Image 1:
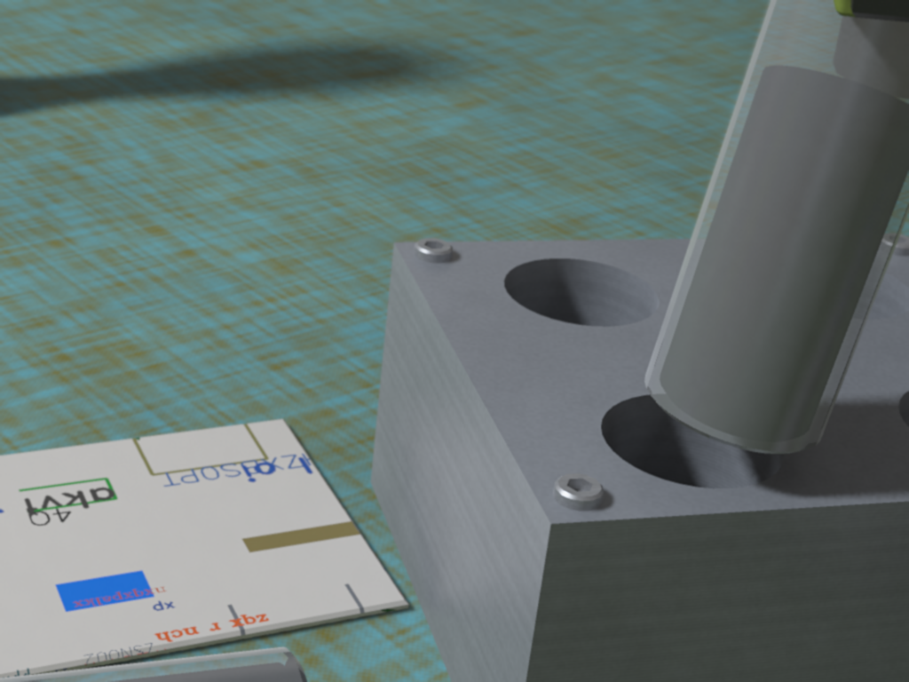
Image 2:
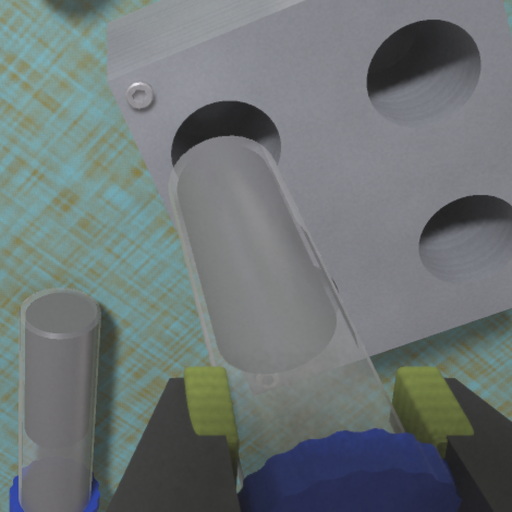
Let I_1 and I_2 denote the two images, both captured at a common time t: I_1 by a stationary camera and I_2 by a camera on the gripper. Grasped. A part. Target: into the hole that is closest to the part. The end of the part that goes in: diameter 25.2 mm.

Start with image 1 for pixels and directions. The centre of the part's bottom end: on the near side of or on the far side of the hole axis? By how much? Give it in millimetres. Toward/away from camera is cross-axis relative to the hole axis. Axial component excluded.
1.1 mm to the near side
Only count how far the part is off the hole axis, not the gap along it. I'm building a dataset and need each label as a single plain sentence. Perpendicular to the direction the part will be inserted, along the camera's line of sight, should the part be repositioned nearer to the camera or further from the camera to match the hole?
It should be repositioned further from the camera.
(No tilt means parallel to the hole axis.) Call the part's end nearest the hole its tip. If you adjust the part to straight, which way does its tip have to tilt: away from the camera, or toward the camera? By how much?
Away from the camera, 5 degrees
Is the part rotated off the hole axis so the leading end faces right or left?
Left
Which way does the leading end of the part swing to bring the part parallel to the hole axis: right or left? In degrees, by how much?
7° right
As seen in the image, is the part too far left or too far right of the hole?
Too far right
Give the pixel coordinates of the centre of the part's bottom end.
[730, 411]
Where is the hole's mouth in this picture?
[692, 438]
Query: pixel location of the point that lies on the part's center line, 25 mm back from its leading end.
[790, 245]
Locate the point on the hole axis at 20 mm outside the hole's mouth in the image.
[717, 310]
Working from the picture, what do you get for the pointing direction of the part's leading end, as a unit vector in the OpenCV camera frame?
[-0.25, 0.89, 0.39]
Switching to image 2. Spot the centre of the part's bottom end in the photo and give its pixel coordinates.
[222, 180]
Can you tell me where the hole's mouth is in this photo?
[226, 151]
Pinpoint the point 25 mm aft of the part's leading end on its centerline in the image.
[248, 253]
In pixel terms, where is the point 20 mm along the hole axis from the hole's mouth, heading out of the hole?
[240, 193]
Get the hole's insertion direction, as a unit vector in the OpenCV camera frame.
[-0.03, -0.39, 0.92]
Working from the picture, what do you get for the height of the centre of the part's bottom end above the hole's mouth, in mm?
6.1
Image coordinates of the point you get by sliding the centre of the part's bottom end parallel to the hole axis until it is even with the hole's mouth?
[218, 168]
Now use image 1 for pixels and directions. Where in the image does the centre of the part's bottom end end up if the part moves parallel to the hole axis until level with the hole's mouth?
[722, 449]
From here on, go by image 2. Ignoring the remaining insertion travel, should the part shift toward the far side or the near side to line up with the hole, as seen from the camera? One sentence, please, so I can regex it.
It should shift toward the near side.
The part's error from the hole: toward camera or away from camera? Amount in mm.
Away from camera, 3.6 mm.
